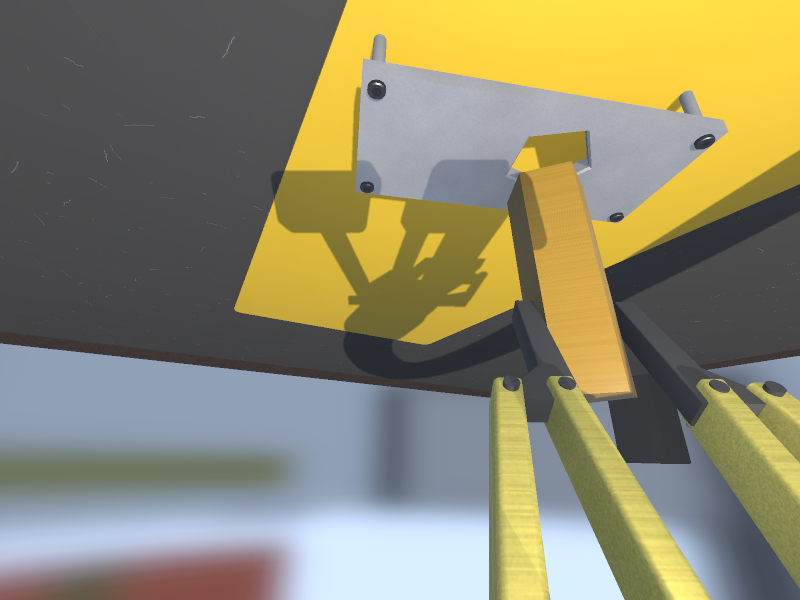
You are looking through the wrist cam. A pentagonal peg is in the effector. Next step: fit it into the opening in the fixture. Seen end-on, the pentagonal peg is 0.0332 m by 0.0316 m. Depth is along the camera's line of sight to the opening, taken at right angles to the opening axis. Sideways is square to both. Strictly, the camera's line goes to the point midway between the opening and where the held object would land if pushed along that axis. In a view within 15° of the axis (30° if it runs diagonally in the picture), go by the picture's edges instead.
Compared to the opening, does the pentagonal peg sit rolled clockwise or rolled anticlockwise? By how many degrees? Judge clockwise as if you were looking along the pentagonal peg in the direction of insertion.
Anticlockwise, 9°

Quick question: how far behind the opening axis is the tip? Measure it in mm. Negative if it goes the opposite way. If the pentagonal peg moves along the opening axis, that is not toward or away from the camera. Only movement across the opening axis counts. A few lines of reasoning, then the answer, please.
Tip at (544,188), opening at (550,162)
Gap along the axis ≈ 7.7 mm
Pushed straight in, it lands at (541,174)
Its miss has a component of 9.3 px away from the viewer
Scale that way ≈ 1.48 px/mm
Offset = 9.3 / 1.48 = 6.3 mm
Answer: 6.3

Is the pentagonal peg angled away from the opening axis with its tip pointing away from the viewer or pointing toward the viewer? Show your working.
Tip at (544,188)
50 mm back along its center line: (565,290)
If it were straight, that would be at (561,289)
The difference has a component of 1.3 px away from the viewer
At about 0.97 px/mm, that's 1.3 / 0.97 = 1.3 mm
Its tail end leans asin(1.3 / 50) = 1° that way, so its tip points toward the viewer
Answer: Toward

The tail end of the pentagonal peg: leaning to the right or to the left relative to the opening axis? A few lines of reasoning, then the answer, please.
Tip at (544,188)
50 mm back along its center line: (565,290)
If it were straight, that would be at (561,289)
The difference has a component of 4.4 px to the right
At about 2.74 px/mm, that's 4.4 / 2.74 = 1.6 mm
Its tail end leans asin(1.6 / 50) = 2° that way, so its tip points to the left
Answer: Right

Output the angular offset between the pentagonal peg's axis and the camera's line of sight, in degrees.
54°

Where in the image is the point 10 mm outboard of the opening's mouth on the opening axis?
(553,180)

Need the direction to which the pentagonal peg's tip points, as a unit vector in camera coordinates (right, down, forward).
[-0.03, -0.92, 0.39]

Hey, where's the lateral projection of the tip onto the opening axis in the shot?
(552,176)
